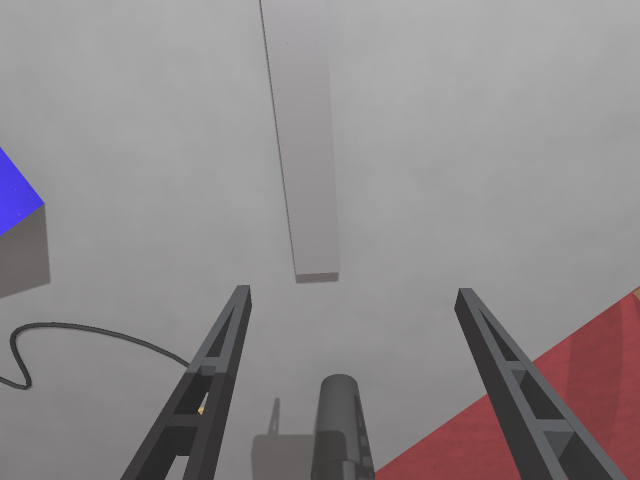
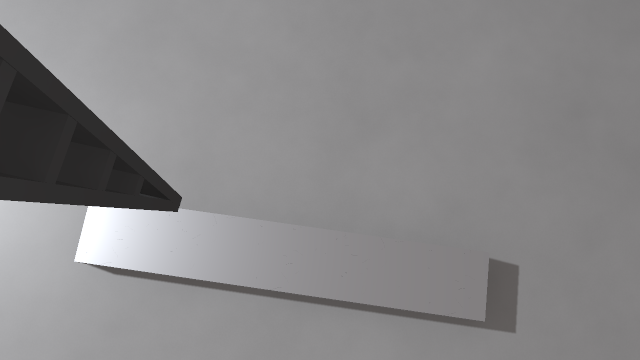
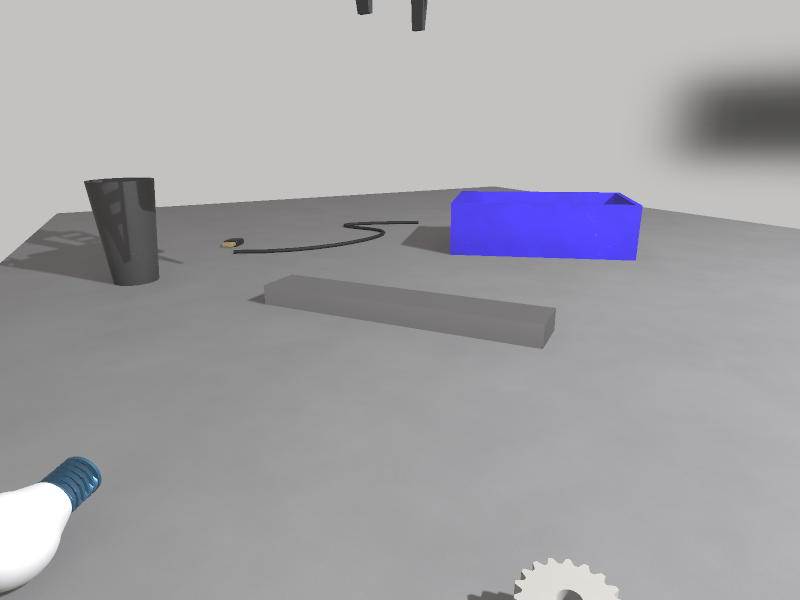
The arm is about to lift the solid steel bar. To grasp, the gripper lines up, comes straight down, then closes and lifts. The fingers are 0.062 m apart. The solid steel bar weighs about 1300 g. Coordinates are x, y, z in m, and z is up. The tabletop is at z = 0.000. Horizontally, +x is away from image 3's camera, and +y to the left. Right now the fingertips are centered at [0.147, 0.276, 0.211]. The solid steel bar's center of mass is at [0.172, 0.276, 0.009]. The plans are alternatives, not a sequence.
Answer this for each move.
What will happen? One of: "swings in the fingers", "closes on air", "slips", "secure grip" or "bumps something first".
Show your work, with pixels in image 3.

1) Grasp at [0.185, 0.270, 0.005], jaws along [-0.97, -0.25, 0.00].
Open fingertips: [395, 294] and [415, 316]
Their height above the table: 0.005 m
Way in: a finger hits the solid steel bar at [411, 304].
Answer: bumps something first

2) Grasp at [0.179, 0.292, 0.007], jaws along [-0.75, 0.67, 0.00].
Open fingertips: [350, 314] and [403, 296]
Their height above the table: 0.007 m
Way in: clear.
The fingers overlap it by 0.010 m from their tips.
Width at the pads: 0.043 m
Once gripped, the pads press on it about 15° from head-on.
Weight: about 1300 g
Center of mass: [398, 306], 0.017 m horizontally from the middle of where it's gripped
That's more twist than the pads can resist.
Answer: swings in the fingers

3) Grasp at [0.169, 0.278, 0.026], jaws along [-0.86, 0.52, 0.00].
Open fingertips: [373, 297] and [414, 278]
Their height above the table: 0.026 m
Way in: clear.
Between the pads: nothing. They close 0.008 m short of it.
Answer: closes on air
